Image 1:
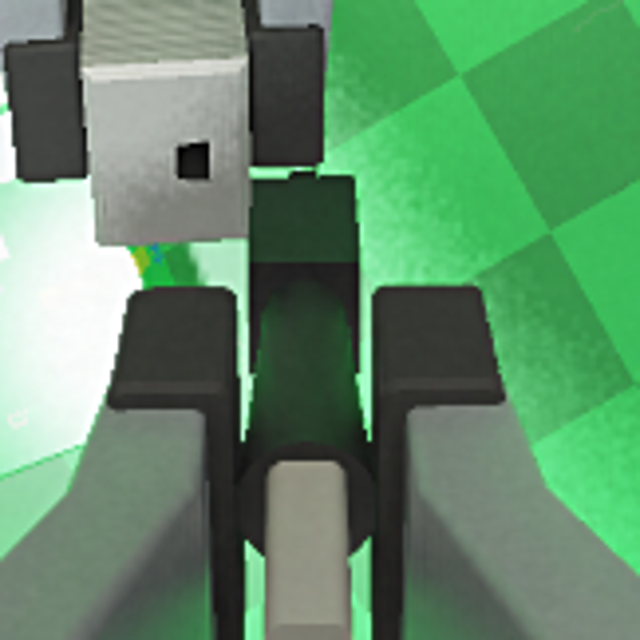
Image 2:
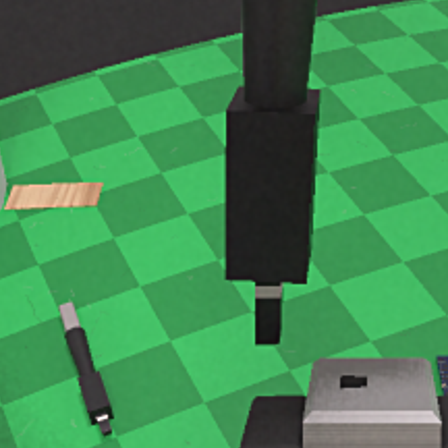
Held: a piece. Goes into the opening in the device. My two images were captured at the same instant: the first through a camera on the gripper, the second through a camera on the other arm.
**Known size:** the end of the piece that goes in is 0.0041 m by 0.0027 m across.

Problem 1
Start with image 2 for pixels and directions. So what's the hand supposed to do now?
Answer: Tilt the piece's rear end 3.7° left and 13.5° away from the camera, pivoting on its tip. Move the piece 9.4 mm right. Then slide it straight in.
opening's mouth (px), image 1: [192, 162]
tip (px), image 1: [303, 188]
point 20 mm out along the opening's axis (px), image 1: [202, 294]
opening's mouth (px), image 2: [353, 381]
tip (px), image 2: [268, 337]
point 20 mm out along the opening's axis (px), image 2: [351, 208]
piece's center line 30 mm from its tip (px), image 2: [276, 76]
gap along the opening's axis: 5.5 mm
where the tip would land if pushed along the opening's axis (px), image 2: [270, 383]
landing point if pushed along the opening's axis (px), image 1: [297, 154]
